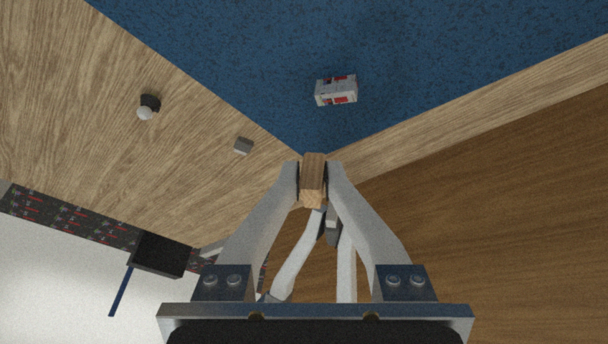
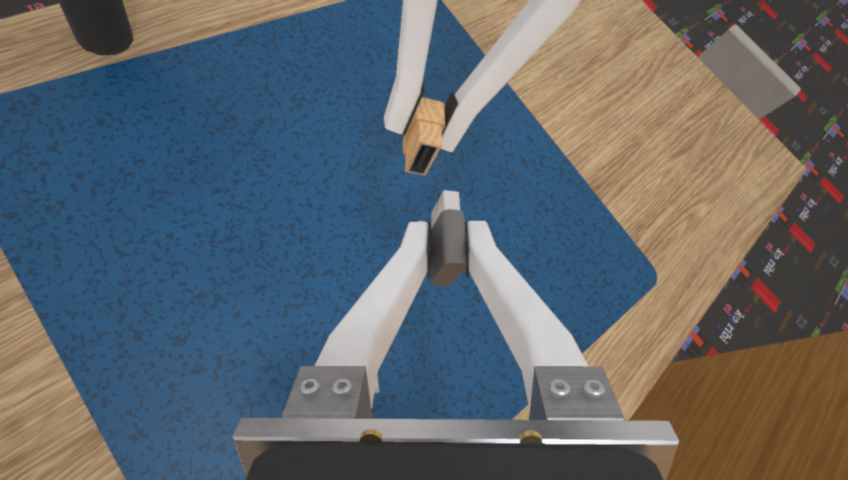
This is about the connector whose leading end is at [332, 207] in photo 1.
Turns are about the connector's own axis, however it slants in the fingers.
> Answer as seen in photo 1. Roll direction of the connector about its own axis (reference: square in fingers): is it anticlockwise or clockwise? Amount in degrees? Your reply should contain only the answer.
Anticlockwise, 17°
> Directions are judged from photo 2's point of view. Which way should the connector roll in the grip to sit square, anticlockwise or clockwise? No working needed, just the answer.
Anticlockwise
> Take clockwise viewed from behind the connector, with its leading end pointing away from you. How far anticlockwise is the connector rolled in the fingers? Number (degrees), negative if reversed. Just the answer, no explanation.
-17
